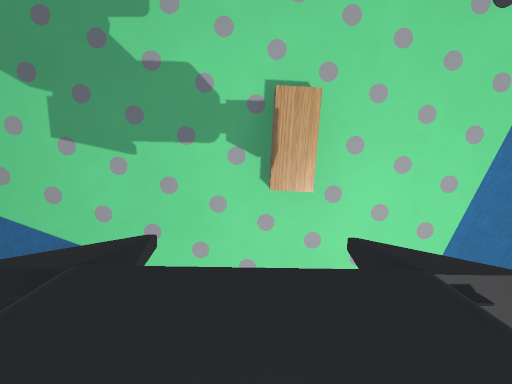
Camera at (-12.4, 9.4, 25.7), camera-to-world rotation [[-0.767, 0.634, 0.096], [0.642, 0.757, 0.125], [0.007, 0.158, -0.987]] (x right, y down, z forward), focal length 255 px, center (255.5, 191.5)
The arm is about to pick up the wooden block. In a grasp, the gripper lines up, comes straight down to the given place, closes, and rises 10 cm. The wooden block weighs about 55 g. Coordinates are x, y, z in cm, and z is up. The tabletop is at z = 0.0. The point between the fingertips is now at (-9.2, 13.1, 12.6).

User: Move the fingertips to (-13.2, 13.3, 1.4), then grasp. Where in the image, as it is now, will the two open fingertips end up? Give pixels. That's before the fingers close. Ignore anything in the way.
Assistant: (233, 175) and (340, 177)

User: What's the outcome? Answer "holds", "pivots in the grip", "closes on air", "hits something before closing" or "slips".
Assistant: holds

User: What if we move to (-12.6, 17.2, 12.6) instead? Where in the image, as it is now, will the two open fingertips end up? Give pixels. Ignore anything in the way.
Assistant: (255, 258) and (442, 261)

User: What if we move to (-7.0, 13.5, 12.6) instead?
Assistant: (132, 271) and (319, 274)

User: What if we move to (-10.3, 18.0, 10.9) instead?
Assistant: (234, 277) and (397, 280)

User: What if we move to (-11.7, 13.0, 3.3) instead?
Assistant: (216, 186) and (331, 188)

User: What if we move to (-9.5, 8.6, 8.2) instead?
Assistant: (139, 167) and (287, 170)

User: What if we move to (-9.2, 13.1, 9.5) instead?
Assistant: (174, 224) and (330, 226)

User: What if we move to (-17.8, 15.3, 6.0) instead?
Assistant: (290, 162) and (422, 165)

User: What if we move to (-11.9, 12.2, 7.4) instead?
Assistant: (202, 184) and (344, 186)
